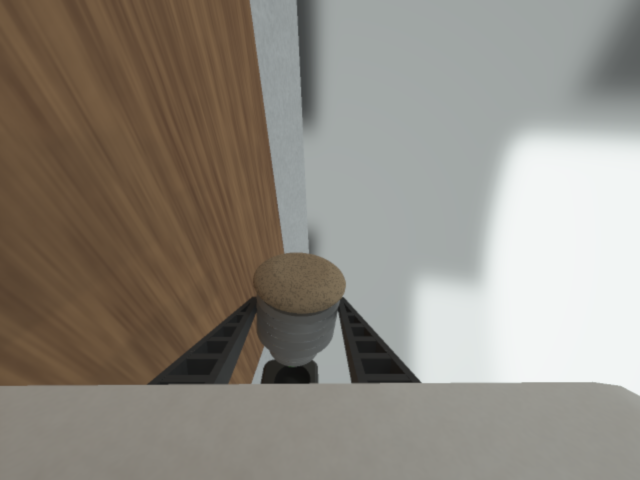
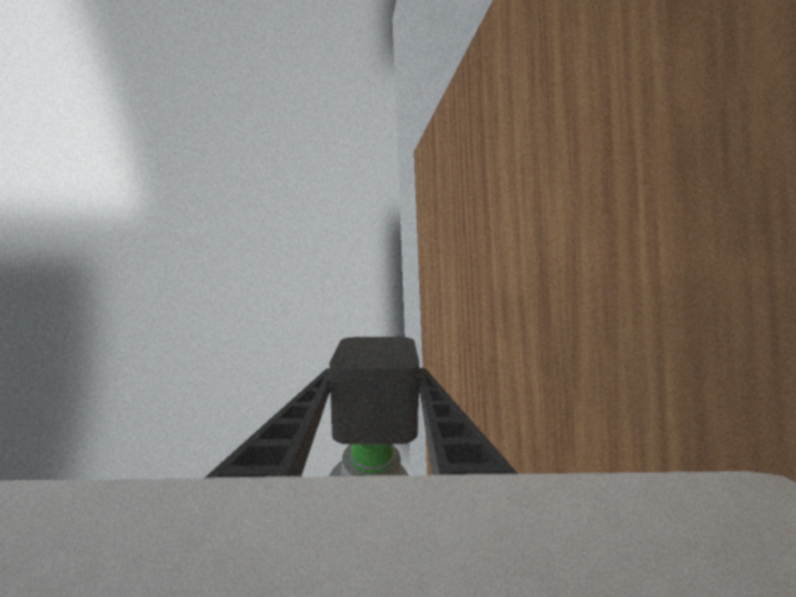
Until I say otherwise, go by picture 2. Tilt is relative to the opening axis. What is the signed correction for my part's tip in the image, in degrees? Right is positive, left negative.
-5°
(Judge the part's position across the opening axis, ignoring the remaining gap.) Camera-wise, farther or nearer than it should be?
Farther
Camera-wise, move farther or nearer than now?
Nearer
